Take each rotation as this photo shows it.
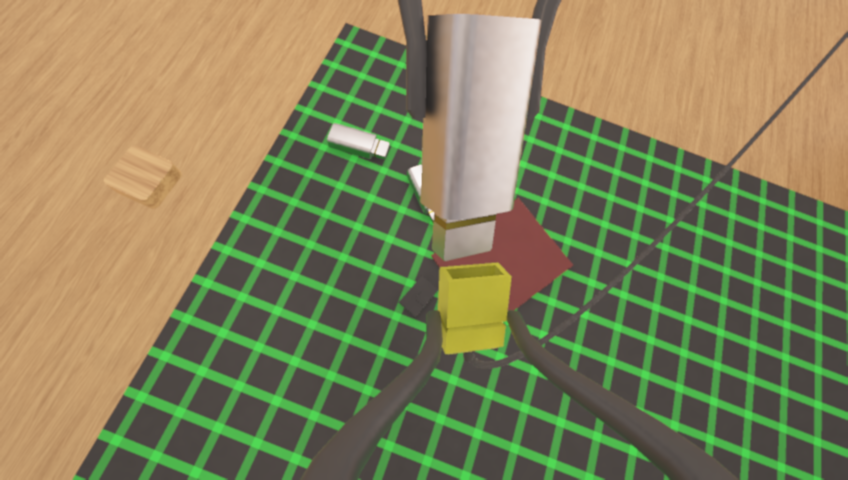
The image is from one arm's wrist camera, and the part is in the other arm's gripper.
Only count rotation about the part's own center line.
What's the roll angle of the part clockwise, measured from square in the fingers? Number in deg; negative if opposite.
-18
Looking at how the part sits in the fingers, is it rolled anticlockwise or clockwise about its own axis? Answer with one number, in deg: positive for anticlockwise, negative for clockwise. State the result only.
18
